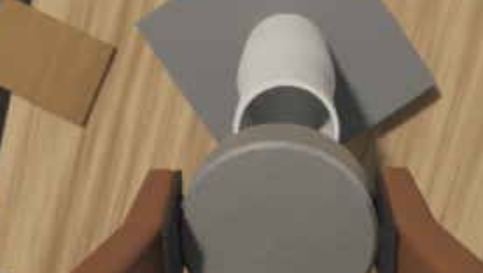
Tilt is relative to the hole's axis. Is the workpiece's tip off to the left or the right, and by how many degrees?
The right, 2°
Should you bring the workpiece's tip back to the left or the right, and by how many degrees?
The left, 2°
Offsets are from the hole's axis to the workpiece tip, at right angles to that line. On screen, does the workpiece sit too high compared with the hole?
Yes
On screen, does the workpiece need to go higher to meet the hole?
No
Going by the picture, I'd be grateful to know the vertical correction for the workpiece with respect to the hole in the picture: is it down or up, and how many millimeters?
Down, 1.2 mm
